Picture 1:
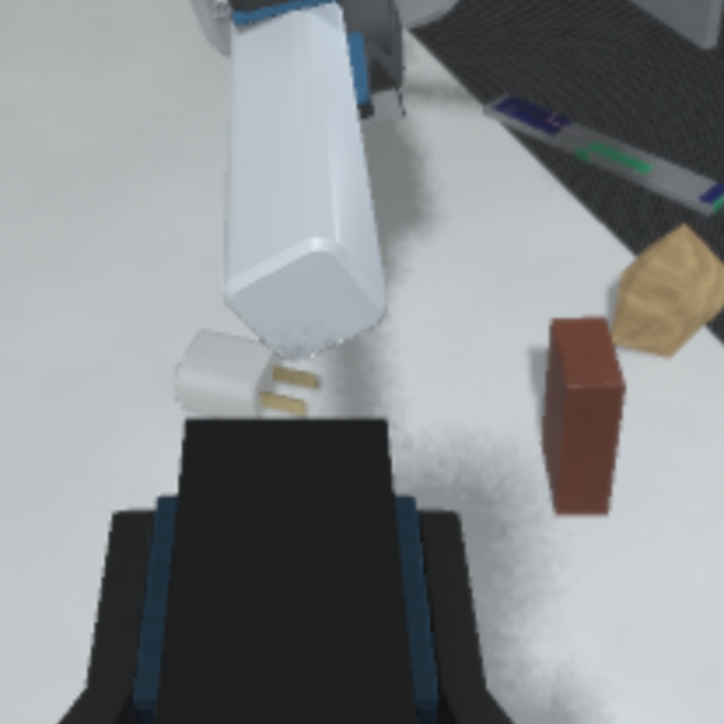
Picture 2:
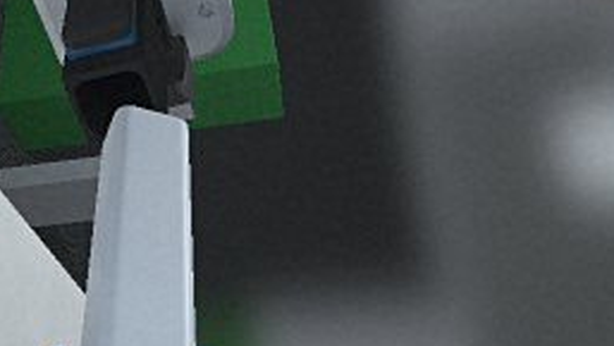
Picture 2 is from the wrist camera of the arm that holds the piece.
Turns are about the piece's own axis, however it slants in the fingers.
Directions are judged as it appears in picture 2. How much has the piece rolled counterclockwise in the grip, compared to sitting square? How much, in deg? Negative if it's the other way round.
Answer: -17

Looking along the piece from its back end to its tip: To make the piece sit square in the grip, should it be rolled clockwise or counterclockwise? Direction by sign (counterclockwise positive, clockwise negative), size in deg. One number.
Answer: 17

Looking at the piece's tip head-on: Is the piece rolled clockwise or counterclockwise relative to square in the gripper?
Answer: counterclockwise
